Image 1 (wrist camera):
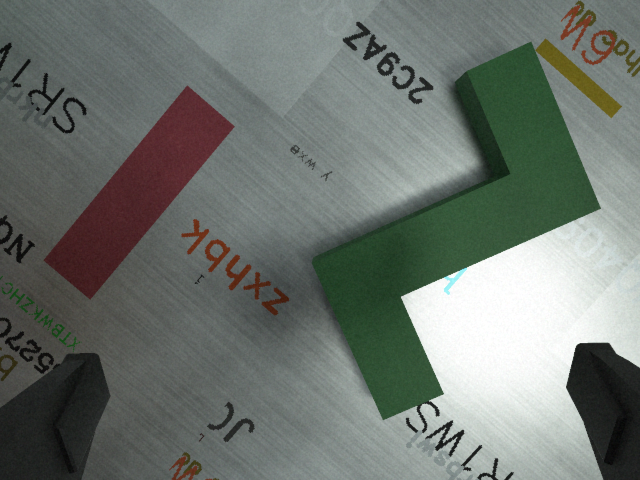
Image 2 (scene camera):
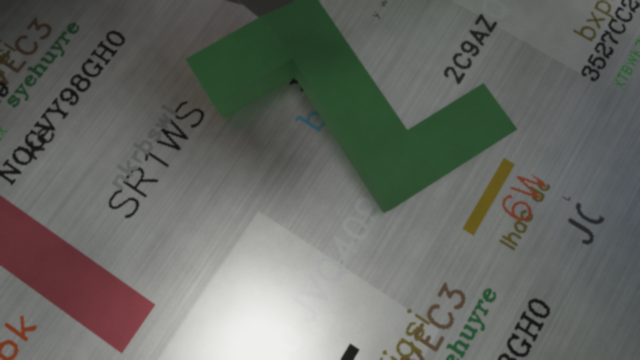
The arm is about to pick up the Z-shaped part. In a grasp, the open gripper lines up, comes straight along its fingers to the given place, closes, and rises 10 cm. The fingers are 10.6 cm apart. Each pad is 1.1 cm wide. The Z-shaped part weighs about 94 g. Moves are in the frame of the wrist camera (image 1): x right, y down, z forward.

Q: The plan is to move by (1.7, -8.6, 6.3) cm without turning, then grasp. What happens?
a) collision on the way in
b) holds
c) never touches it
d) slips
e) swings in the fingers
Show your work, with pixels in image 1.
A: Open fingertips: (223, 77) and (537, 68)
Their height above the table: 4.2 cm
Way in: clear.
Between the pads: nothing. They close 2.1 cm short of it.
Answer: c
